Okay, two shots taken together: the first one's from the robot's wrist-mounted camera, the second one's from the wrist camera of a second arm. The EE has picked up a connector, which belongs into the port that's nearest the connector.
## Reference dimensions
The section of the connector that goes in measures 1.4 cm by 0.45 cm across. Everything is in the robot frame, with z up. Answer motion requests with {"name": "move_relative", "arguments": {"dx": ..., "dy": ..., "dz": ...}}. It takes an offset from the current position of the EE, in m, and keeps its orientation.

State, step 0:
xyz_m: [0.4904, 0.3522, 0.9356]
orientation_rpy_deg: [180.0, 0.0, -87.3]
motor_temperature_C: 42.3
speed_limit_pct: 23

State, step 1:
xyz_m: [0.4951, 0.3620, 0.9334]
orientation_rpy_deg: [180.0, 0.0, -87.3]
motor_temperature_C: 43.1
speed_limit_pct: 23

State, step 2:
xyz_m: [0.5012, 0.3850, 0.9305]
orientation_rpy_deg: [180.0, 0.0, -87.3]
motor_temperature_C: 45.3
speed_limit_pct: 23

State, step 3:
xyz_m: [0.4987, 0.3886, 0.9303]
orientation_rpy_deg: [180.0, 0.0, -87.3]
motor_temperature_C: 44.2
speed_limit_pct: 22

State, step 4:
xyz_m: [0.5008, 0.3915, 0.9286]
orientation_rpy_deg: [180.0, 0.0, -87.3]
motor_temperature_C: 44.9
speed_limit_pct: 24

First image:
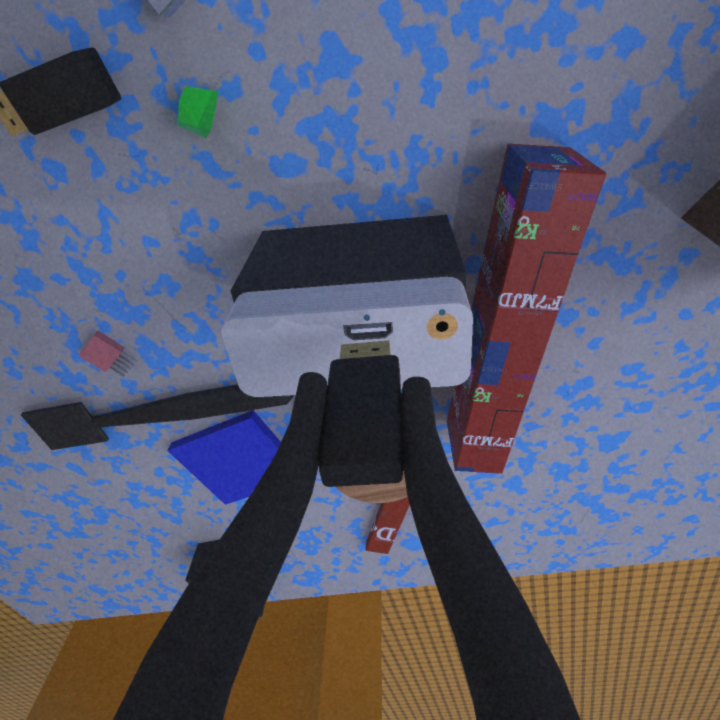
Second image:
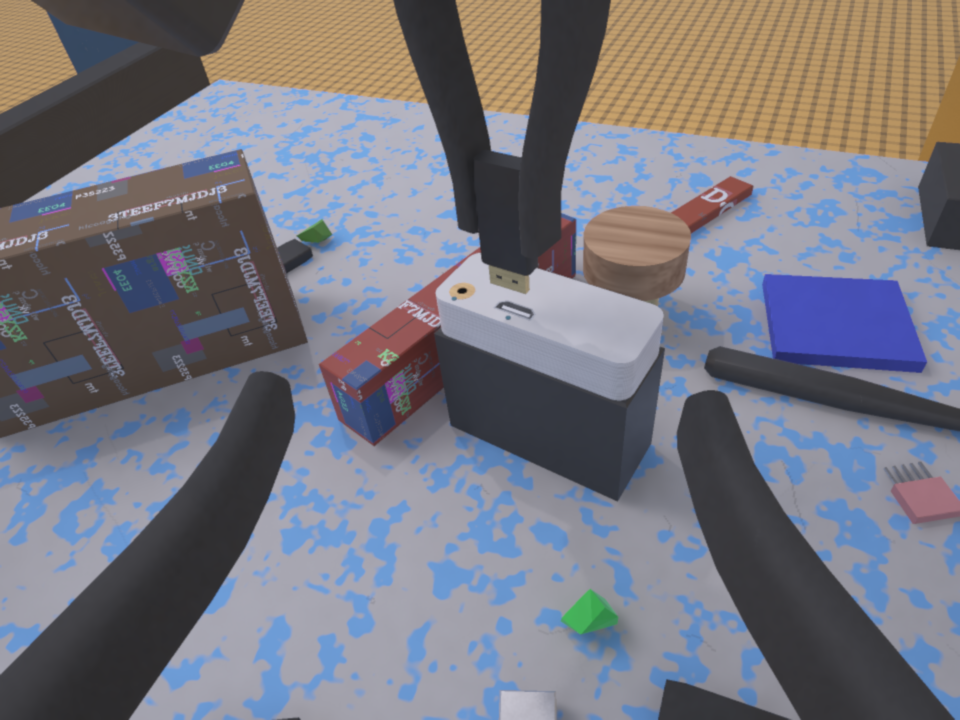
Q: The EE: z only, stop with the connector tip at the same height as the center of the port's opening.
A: {"name": "move_relative", "arguments": {"dx": 0.0000, "dy": 0.0000, "dz": -0.0125}}
